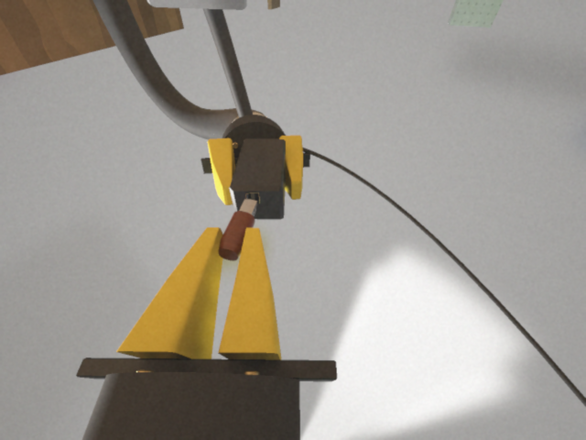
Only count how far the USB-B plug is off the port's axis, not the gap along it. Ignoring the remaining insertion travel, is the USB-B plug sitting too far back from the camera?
No.

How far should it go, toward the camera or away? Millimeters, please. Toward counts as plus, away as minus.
-1.9 mm

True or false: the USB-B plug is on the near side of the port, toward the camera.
True

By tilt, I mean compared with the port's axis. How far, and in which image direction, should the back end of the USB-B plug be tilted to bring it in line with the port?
9.3° to the right

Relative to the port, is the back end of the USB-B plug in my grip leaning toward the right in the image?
No

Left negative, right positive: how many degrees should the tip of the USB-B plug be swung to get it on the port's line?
-9.3°

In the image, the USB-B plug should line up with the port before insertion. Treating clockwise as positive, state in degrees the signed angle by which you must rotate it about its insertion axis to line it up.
-9.7°
